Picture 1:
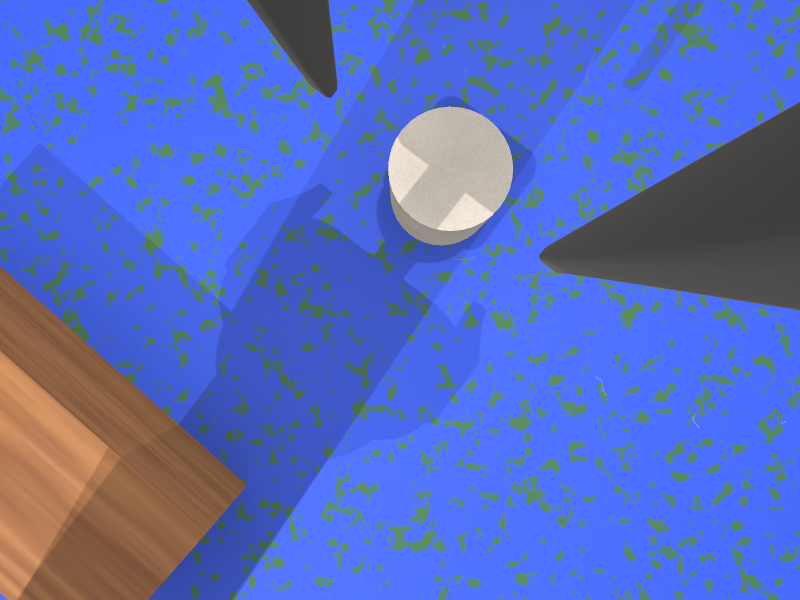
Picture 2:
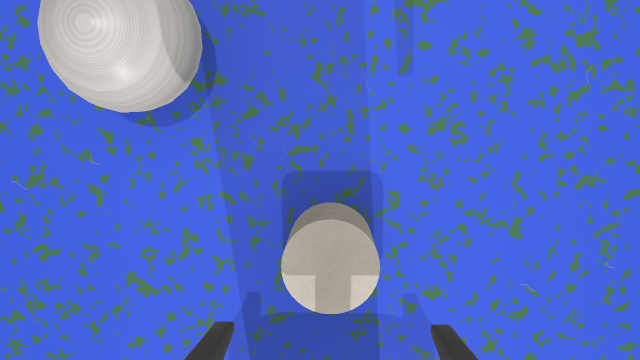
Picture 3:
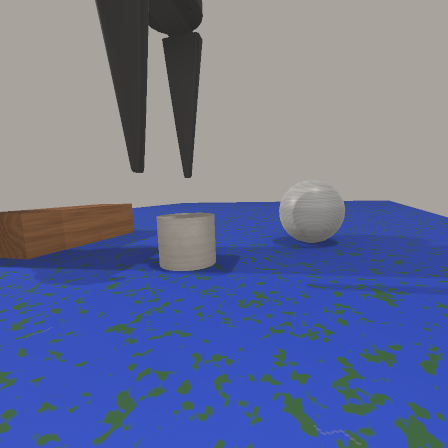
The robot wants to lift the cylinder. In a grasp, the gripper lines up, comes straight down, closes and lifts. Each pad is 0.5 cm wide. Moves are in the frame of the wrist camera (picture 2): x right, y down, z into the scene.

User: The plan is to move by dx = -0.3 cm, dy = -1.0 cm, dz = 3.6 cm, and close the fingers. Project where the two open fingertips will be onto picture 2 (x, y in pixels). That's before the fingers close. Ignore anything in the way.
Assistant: (244, 276) and (403, 278)

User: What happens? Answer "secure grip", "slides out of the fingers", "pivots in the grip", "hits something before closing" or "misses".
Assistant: secure grip
